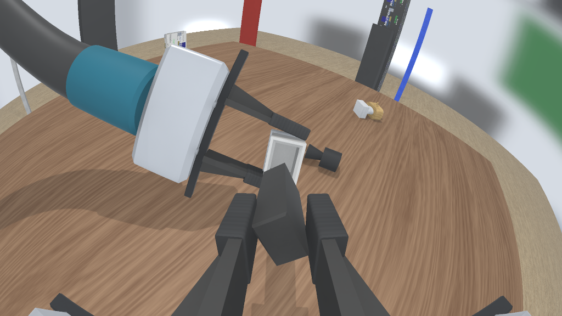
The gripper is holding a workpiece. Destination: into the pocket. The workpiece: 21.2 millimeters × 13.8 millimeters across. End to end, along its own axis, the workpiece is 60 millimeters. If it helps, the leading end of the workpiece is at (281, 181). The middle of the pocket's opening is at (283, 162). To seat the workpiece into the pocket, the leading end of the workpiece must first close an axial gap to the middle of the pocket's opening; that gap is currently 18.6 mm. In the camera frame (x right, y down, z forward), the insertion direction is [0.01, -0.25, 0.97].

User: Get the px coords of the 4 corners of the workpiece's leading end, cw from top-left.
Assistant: (266, 172), (284, 164), (297, 191), (279, 198)

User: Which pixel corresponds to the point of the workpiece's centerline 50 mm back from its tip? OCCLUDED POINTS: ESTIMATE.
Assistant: (281, 227)

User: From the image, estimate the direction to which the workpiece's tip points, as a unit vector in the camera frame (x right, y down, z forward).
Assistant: [0.01, -0.25, 0.97]

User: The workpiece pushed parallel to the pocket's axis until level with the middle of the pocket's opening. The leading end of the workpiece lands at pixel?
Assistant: (281, 172)

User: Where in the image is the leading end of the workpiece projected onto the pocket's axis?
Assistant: (284, 171)

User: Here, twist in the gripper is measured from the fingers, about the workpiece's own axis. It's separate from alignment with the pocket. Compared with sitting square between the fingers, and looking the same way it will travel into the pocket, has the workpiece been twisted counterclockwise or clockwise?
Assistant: counterclockwise

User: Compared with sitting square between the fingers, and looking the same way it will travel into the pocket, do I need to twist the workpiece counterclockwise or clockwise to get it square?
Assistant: clockwise

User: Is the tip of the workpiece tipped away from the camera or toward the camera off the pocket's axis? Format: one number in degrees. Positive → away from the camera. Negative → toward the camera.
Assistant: 0.0

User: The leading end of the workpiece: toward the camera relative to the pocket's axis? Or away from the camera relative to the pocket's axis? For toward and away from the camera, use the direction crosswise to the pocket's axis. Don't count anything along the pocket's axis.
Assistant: Away

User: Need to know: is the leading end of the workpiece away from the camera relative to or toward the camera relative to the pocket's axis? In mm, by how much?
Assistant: Away, 6.9 mm

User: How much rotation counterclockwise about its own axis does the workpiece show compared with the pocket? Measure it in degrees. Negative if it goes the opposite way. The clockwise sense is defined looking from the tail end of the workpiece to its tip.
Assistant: 37.6

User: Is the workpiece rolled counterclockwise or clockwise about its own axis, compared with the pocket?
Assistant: Counterclockwise
